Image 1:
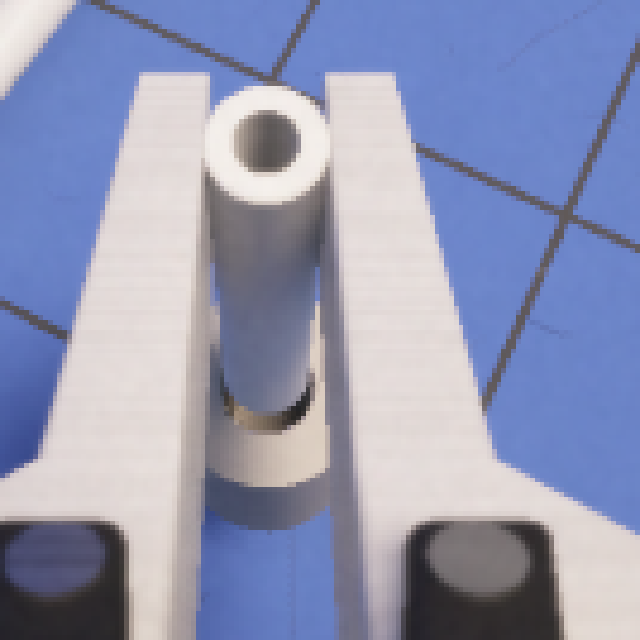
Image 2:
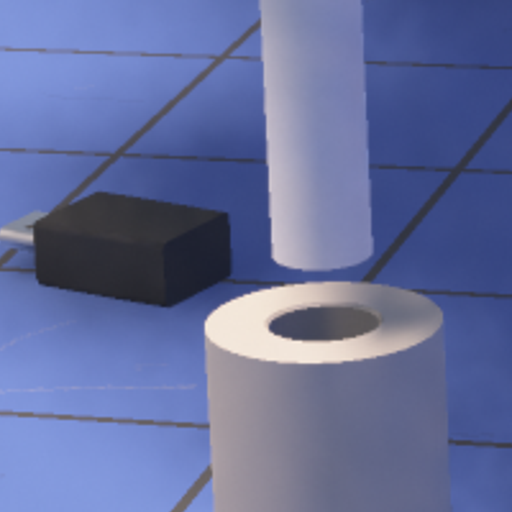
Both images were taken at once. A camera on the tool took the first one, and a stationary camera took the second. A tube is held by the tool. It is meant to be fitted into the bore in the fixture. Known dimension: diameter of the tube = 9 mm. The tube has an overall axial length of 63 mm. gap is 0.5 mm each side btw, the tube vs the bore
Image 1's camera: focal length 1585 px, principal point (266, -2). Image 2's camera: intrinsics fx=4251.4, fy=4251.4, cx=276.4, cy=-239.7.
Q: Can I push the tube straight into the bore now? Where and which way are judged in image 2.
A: Yes. It's lined up and straight, so guide it straight in.
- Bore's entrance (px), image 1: (268, 385)
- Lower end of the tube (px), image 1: (266, 370)
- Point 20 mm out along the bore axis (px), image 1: (268, 335)
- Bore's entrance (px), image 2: (323, 321)
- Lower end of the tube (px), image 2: (322, 253)
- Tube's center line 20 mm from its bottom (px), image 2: (312, 39)
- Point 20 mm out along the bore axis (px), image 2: (313, 108)
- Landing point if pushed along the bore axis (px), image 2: (325, 321)
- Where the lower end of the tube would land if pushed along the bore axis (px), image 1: (266, 385)
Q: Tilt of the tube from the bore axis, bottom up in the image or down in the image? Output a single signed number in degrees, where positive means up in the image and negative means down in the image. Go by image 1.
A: 0
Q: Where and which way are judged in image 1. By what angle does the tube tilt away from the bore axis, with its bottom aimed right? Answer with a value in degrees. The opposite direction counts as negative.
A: 0
